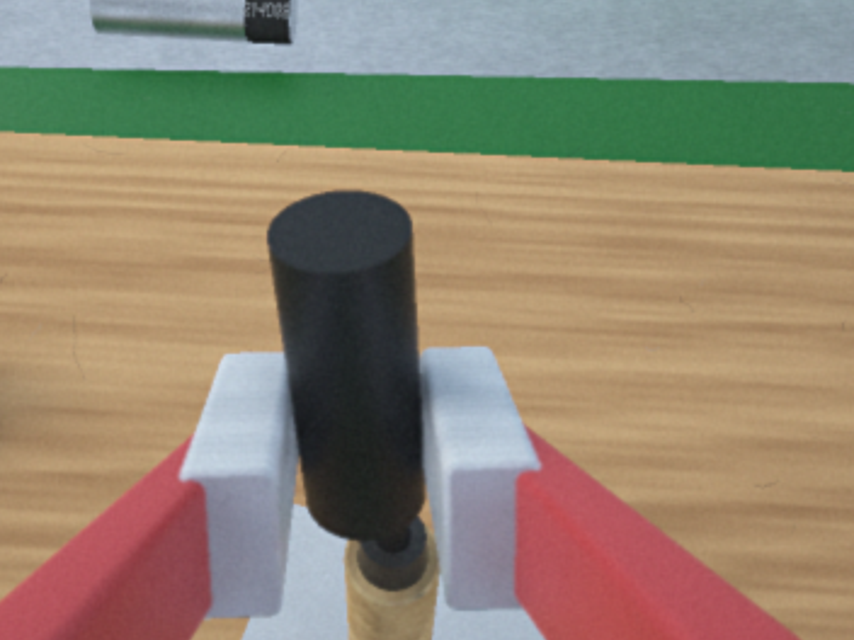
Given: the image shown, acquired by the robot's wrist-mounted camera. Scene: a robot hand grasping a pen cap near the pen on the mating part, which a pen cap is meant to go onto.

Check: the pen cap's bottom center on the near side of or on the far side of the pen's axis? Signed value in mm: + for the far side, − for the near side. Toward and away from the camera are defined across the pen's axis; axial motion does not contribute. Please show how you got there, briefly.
Bottom at (365, 493), pen at (393, 520)
Gap along the axis ≈ 13.8 mm
Pushed straight on, it lands at (366, 534)
Its miss has a component of 14.2 px to the near side
Scale that way ≈ 6.32 px/mm
Offset = 14.2 / 6.32 = 2.2 mm
Answer: -2.2
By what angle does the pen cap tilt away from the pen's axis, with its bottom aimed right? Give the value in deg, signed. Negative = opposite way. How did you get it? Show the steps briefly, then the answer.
Bottom at (365, 493)
30 mm back along its center line: (349, 327)
If it were straight, that would be at (363, 378)
The difference has a component of 16.0 px left
At about 8.32 px/mm, that's 16.0 / 8.32 = 1.9 mm
Its back end leans asin(1.9 / 30) = 4° that way, so its bottom points right
Answer: 4
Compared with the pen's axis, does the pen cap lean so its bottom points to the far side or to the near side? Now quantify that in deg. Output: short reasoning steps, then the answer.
If it were straight, the pen cap would be seen about 26° from end-on
It's seen about 41° from end-on
Its back end leans 41 - 26 = 15° to the far side, so its bottom points to the near side
Answer: Near side, 15°
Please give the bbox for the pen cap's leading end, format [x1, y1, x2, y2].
[305, 449, 425, 542]
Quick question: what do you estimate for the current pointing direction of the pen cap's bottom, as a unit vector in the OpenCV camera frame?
[0.07, 0.82, 0.56]
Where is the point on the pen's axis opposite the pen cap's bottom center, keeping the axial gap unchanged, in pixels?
(394, 478)
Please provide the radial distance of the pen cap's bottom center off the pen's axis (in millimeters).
4.6 mm
